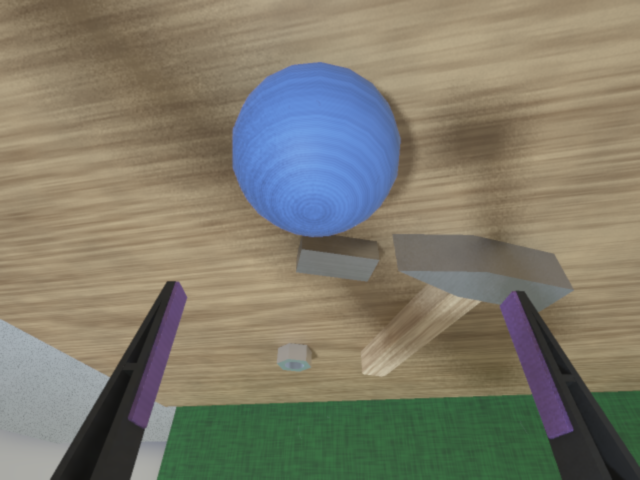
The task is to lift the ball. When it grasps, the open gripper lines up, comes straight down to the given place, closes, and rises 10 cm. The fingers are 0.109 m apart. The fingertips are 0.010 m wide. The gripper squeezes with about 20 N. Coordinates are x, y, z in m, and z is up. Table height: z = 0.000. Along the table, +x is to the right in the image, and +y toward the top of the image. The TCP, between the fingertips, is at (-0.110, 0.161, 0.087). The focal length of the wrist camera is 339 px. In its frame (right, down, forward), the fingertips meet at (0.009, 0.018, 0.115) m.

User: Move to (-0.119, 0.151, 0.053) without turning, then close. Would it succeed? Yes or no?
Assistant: No

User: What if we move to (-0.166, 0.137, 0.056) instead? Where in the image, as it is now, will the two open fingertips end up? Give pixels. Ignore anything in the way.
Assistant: (96, 257) and (337, 264)

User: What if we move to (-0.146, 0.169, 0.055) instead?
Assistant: (109, 204) and (393, 213)

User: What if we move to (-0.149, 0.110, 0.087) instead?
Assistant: (133, 348) and (373, 355)

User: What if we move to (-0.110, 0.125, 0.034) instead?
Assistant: (233, 239) and (441, 245)
